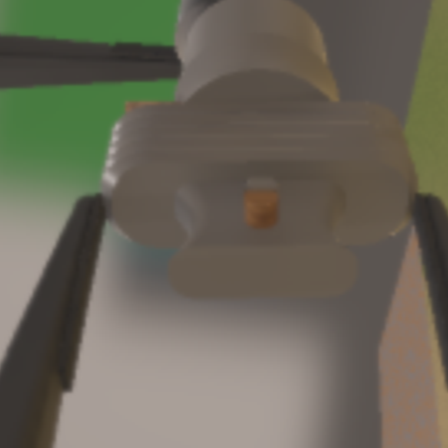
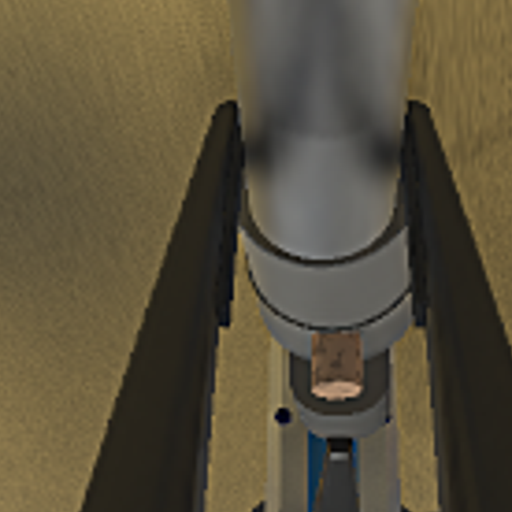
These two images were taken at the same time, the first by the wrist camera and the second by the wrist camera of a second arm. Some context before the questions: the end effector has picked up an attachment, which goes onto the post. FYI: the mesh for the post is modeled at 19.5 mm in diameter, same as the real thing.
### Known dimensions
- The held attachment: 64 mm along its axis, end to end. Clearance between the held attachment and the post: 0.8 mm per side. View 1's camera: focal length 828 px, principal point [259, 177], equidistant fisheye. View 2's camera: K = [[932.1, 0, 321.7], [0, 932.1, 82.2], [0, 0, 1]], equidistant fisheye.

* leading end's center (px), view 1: [254, 56]
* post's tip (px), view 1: [223, 41]
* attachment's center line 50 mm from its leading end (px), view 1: [260, 210]
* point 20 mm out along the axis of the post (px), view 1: [219, 95]
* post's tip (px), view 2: [322, 196]
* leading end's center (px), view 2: [324, 183]
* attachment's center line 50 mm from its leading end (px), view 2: [344, 327]
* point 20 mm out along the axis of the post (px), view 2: [322, 269]
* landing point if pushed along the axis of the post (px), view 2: [324, 157]
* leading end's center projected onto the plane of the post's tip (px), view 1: [254, 40]
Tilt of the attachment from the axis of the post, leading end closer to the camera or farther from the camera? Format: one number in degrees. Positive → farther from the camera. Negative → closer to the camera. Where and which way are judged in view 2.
-1.3
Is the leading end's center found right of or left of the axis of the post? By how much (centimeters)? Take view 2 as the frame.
right, 0.03 cm
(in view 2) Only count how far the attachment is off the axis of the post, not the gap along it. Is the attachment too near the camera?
No
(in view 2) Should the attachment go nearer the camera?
Yes
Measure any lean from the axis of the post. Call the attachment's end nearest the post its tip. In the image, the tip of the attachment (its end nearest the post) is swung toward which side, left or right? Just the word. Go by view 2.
left
